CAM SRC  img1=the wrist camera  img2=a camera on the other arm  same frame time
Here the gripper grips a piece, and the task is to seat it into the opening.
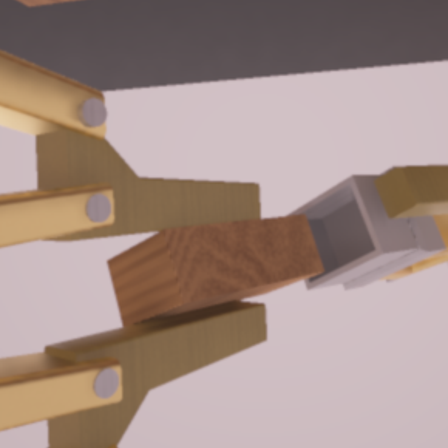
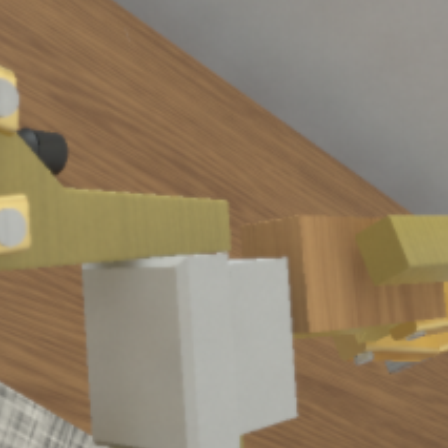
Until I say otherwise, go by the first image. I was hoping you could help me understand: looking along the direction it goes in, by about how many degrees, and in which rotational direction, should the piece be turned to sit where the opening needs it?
4.1° counterclockwise
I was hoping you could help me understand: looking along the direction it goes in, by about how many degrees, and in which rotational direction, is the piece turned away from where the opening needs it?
4.1° clockwise
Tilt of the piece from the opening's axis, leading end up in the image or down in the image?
Up
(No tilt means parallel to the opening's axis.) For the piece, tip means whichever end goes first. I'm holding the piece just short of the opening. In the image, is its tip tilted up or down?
Up
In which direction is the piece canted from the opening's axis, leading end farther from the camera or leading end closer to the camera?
Farther
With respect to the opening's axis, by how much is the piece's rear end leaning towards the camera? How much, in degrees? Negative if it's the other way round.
3.7
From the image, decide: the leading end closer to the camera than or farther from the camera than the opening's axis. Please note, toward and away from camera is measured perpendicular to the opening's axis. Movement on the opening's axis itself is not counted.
Farther
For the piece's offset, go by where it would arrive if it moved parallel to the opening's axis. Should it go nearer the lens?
Yes
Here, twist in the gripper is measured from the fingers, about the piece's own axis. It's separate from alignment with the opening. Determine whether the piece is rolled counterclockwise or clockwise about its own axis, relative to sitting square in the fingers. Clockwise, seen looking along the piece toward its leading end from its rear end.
Counterclockwise
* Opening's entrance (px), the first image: (329, 234)
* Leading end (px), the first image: (285, 254)
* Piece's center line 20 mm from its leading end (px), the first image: (223, 266)
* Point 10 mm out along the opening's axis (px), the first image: (299, 237)
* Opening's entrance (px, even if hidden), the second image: (245, 335)
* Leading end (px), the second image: (273, 277)
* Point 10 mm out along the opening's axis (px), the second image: (284, 327)
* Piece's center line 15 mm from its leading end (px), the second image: (330, 275)
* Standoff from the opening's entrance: 6.8 mm
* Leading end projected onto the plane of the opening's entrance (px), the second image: (246, 280)
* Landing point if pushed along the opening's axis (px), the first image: (305, 252)
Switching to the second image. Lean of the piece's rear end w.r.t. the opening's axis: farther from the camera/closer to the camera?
Closer
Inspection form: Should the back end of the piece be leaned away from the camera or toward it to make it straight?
The back end should be leaned 2.3° away from the camera.
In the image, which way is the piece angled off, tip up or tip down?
Tip up
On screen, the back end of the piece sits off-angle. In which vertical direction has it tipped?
Down
